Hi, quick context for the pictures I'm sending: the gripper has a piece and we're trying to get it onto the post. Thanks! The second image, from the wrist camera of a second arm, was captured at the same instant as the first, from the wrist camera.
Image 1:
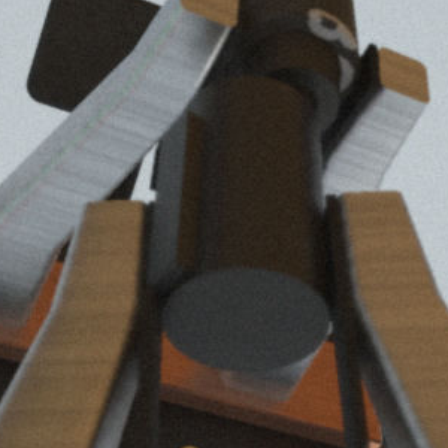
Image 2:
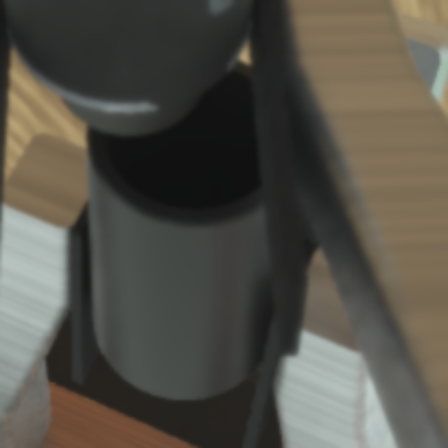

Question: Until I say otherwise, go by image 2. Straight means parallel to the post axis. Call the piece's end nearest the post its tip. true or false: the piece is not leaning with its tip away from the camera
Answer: false
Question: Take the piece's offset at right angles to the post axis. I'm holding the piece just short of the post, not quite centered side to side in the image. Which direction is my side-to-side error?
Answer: Rightward.
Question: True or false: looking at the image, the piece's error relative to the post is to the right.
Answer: True
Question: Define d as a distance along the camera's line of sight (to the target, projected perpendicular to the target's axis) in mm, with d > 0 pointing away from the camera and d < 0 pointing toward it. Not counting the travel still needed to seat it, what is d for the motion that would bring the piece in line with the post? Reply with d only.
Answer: 2
